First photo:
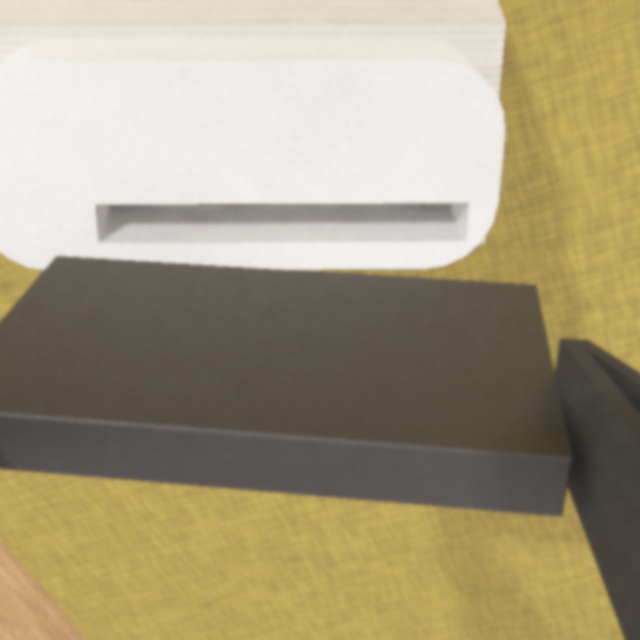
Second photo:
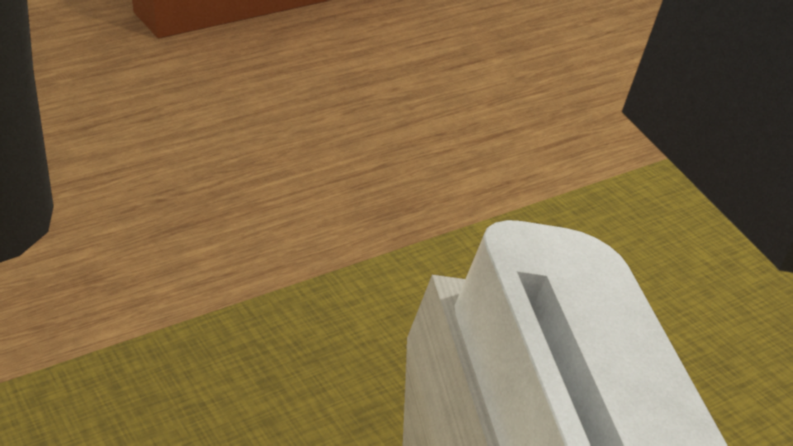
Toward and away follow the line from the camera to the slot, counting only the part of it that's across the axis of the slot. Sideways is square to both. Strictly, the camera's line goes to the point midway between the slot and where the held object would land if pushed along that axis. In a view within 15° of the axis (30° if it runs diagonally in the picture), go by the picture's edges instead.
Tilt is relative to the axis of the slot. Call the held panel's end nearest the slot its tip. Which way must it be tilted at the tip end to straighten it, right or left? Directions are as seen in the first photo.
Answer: left
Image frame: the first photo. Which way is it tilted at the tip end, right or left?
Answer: right
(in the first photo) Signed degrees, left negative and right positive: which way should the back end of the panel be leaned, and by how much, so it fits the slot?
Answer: +8°
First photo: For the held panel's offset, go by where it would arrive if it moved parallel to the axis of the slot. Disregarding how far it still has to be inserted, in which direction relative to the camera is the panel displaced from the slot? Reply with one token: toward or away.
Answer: toward
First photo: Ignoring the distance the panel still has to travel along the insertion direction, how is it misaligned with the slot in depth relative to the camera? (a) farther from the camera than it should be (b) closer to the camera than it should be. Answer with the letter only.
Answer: b
